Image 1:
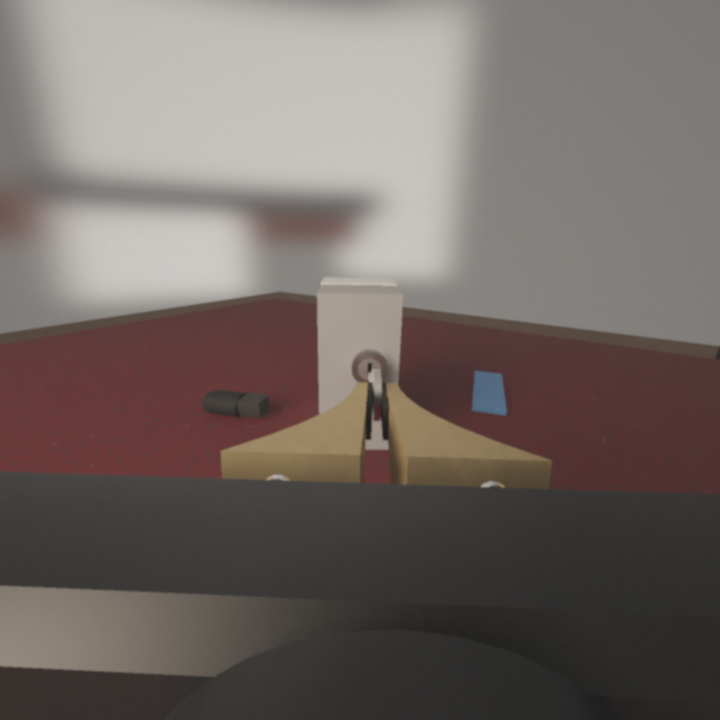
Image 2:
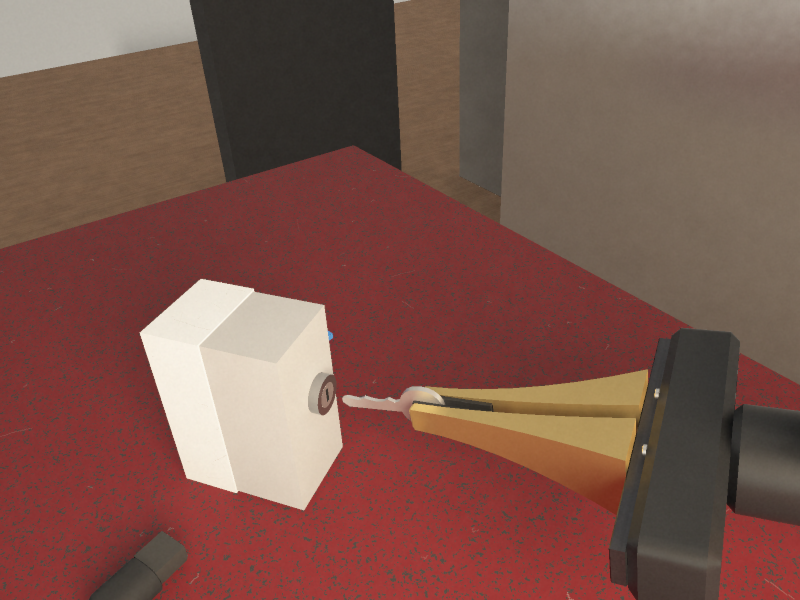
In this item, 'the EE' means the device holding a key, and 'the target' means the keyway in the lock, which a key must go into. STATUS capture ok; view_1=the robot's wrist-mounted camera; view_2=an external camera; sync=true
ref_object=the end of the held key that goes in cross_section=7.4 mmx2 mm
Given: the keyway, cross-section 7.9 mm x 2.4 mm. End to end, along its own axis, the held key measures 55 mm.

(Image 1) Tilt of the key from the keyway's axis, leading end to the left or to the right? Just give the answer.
Left
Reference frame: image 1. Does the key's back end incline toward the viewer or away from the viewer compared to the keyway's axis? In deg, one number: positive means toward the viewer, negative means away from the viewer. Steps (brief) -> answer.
Leading end at (370, 375)
50 mm back along its center line: (377, 398)
If it were straight, that would be at (376, 416)
The difference has a component of 17.3 px toward the viewer
At about 2.12 px/mm, that's 17.3 / 2.12 = 8.2 mm
Its back end leans asin(8.2 / 50) = 9° that way, so its leading end points away from the viewer
Answer: +9
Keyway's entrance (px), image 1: (369, 369)
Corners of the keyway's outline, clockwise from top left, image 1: (367, 363), (371, 363), (371, 375), (367, 375)
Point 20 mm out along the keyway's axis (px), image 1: (371, 382)
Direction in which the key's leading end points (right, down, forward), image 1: [-0.03, -0.15, 0.99]
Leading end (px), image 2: (343, 398)
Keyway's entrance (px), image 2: (327, 394)
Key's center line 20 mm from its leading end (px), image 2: (379, 402)
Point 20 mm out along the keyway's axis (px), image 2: (363, 403)
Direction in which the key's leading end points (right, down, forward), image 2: [-0.91, -0.03, 0.41]
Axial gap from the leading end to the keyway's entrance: 9.1 mm
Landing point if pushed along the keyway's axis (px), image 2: (327, 395)
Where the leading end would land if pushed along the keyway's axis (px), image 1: (369, 369)
